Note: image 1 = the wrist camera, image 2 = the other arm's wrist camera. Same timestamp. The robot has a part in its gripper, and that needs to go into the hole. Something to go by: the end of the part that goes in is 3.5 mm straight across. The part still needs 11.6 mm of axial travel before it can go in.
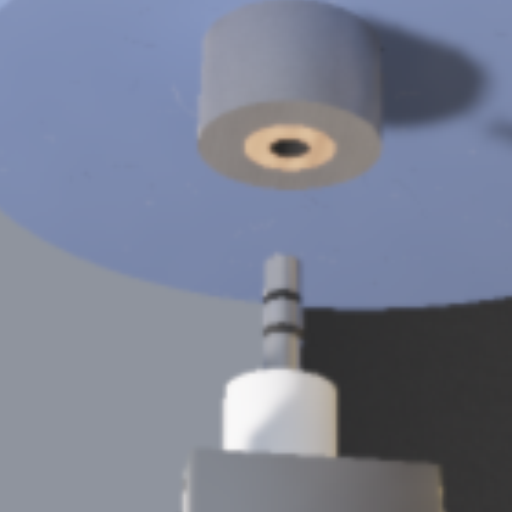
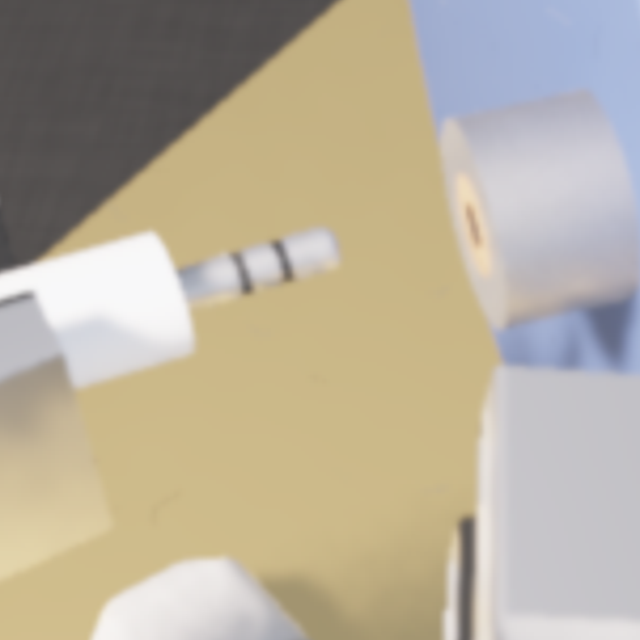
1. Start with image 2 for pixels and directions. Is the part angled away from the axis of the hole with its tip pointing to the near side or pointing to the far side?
Far side
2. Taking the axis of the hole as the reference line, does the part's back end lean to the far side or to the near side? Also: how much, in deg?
5° to the near side
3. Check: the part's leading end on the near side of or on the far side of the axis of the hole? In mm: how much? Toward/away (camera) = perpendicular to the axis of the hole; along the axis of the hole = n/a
0.9 mm to the far side
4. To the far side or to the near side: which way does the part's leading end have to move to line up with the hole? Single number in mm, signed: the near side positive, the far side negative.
0.9
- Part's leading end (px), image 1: (283, 259)
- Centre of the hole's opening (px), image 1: (289, 148)
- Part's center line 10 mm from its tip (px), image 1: (281, 353)
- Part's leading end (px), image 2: (334, 245)
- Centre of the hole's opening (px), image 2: (473, 225)
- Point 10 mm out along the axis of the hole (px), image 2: (358, 253)
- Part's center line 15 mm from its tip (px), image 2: (159, 297)
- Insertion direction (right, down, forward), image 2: [0.93, -0.27, 0.25]
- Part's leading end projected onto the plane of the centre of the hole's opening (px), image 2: (468, 214)
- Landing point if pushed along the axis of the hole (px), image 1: (285, 154)
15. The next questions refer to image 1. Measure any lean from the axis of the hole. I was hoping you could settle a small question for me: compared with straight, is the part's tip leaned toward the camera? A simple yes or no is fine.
No
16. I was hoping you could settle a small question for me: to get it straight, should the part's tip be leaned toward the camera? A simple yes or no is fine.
Yes
